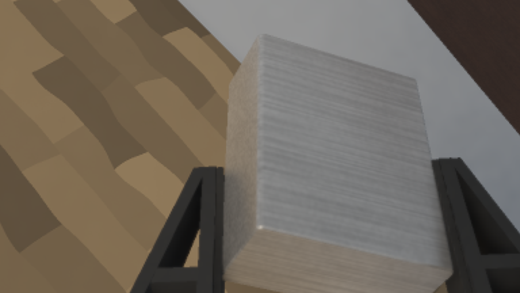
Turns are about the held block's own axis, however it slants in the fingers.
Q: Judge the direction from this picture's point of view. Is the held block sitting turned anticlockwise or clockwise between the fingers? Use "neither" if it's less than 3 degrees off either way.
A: clockwise
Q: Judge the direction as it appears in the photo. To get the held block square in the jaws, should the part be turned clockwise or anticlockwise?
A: anticlockwise
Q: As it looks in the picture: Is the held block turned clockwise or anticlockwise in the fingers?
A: clockwise
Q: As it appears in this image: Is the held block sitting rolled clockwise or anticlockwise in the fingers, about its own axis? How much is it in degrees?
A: clockwise, 24 degrees
